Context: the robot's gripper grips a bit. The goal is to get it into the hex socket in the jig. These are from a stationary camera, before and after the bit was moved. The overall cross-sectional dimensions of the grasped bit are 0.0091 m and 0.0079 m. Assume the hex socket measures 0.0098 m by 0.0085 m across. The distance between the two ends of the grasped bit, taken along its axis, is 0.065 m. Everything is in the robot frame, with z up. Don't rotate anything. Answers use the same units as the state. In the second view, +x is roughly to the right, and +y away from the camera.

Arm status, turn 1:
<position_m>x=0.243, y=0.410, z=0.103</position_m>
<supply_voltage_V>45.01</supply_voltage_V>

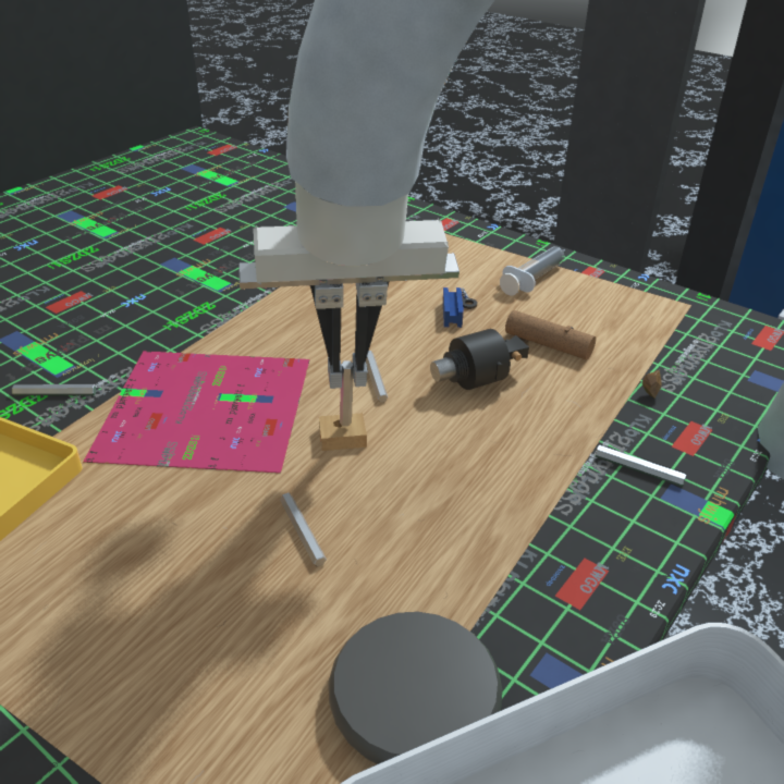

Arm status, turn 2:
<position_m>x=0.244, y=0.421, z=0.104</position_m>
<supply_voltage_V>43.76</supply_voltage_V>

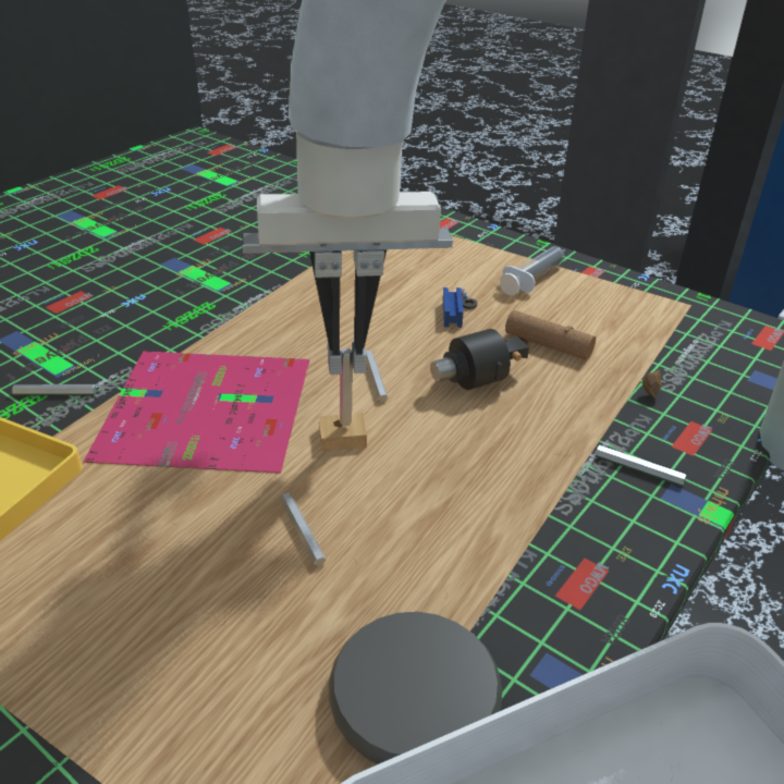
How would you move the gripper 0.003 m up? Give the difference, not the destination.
x=0.000, y=0.000, z=0.003
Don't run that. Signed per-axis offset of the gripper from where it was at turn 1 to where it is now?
x=0.001, y=0.011, z=0.001
